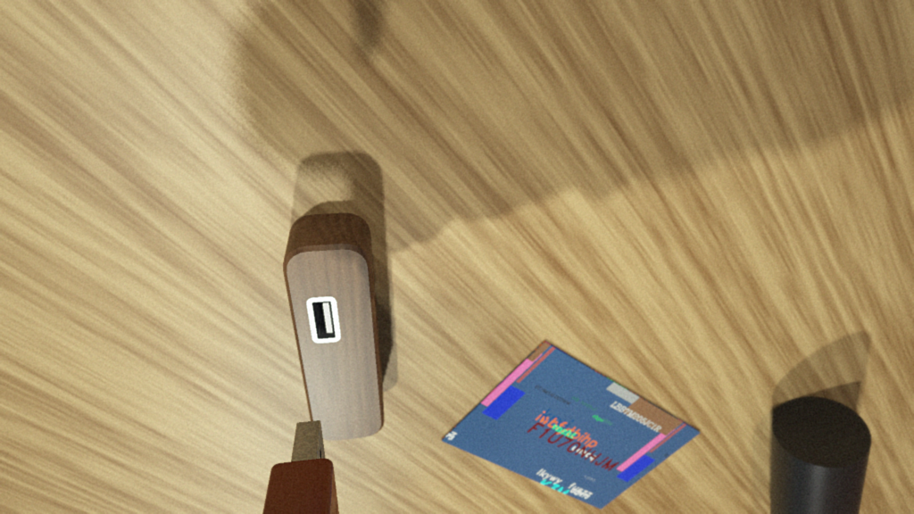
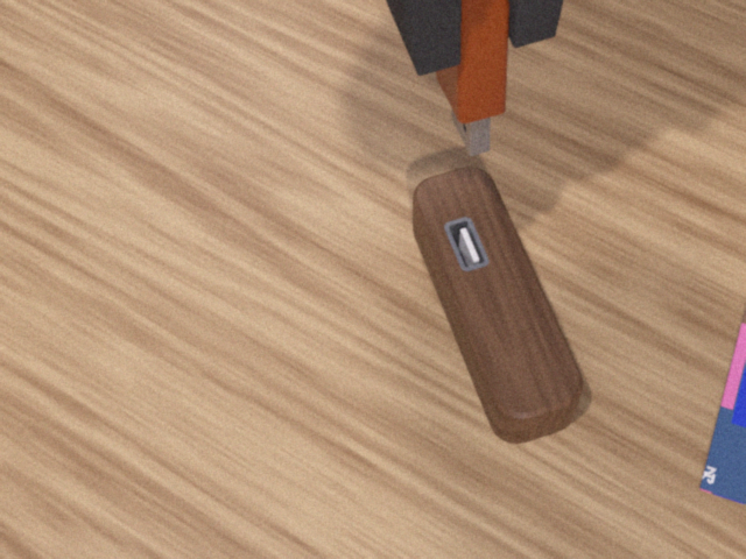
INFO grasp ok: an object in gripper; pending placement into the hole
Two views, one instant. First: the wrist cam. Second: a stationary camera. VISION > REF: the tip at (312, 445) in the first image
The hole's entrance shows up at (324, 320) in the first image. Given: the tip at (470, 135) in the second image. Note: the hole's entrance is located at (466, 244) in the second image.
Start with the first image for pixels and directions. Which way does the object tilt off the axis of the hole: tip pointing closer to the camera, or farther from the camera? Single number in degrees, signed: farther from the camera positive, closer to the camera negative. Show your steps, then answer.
If it were straight, the object would be seen about 50° from end-on
It's seen about 42° from end-on
Its tail end leans 50 - 42 = 8° closer to the camera, so its tip points farther from the camera
Answer: 8
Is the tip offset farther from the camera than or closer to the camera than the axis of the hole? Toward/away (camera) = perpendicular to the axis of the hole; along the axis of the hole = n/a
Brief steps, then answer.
The first image: tip at (312, 445), hole at (324, 320)
The second image: tip at (470, 135), hole at (466, 244)
Let g be the gap along the axis, d the offset away from the first image's camera, and s the offset to the right in the first image
s ≈ -0.3 mm
In the first image it looks 24.1 mm out along the axis: 0.62 g + 0.78 d = 24.1
In the second image it looks 23.3 mm out along the axis: 0.51 g - 0.84 d + 0.21 s = 23.3
Solving: g = 41.9 mm, d = -2.4 mm
Answer: Closer
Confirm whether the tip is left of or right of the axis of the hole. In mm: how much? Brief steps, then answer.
Tip at (312, 445), hole at (324, 320)
Gap along the axis ≈ 41.8 mm
Pushed straight in, it lands at (323, 312)
Its miss has a component of 1.1 px left
Scale that way ≈ 4.0 px/mm
Offset = 1.1 / 4.0 = 0.3 mm
Answer: Left, 0.3 mm
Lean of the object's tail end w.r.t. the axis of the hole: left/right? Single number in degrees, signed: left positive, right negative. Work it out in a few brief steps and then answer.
Tip at (312, 445)
10 mm back along its center line: (307, 484)
If it were straight, that would be at (308, 490)
The difference has a component of 0.8 px left
At about 5.76 px/mm, that's 0.8 / 5.76 = 0.1 mm
Its tail end leans asin(0.1 / 10) = 1° that way, so its tip points right
Answer: 1
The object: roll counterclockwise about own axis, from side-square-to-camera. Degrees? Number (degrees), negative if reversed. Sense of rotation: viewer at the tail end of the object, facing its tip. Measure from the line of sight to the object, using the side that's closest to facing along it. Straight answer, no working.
11
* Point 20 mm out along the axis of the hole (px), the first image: (319, 375)
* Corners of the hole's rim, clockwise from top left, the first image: (311, 301), (331, 300), (336, 338), (317, 339)
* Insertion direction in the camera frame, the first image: [-0.14, -0.54, 0.83]
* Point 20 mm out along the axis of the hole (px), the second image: (469, 199)
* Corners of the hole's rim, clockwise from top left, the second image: (448, 226), (467, 220), (485, 262), (465, 267)
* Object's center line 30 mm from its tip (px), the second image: (470, 27)
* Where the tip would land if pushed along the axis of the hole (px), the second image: (463, 235)
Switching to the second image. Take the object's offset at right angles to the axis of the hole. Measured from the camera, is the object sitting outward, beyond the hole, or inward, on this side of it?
Outward
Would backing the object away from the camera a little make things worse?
Yes
